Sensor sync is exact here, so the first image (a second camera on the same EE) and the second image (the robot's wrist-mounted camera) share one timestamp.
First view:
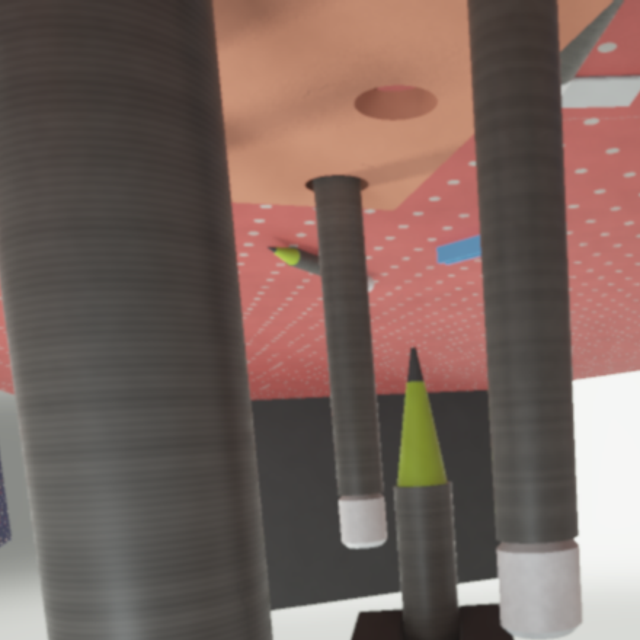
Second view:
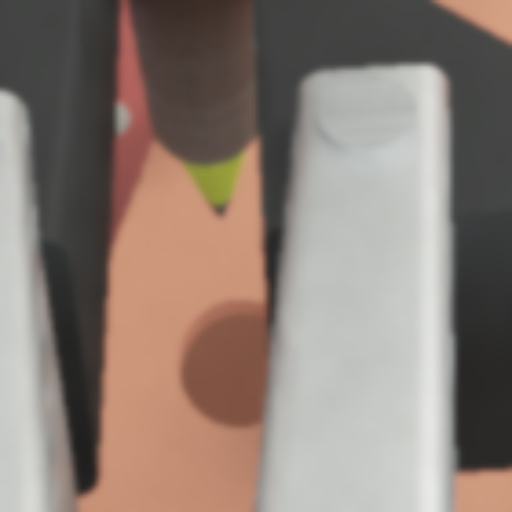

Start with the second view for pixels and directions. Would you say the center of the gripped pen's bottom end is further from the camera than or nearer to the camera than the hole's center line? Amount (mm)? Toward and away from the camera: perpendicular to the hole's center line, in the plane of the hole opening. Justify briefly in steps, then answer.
The second view: leading end at (220,212), hole at (239,362)
The first view: leading end at (413,347), hole at (396,103)
Let g be the gap along the axis, d the offset away from the second view's camera, and s the offset to the right in the second view
s ≈ 0.1 mm
In the second view it looks 11.2 mm out along the axis: 0.3 g + 0.95 d = 11.2
In the first view it looks 31.0 mm out along the axis: 0.93 g + 0.36 d + 0.05 s = 31.0
Solving: g = 32.8 mm, d = 1.4 mm
So: Further, 1.4 mm

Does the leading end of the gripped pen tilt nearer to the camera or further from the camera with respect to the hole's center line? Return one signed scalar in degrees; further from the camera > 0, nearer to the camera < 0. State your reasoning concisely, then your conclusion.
If it were straight, the gripped pen would be seen about 21° from end-on
It's seen about 21° from end-on
Its back end leans 21 - 21 = 0°
So: 0
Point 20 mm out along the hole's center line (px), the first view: (406,254)
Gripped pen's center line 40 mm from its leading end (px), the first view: (431,615)
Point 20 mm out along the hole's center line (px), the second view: (229,286)
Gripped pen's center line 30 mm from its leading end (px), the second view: (198,46)
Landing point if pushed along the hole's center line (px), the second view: (238,346)
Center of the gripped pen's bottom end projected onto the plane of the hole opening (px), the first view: (397,107)
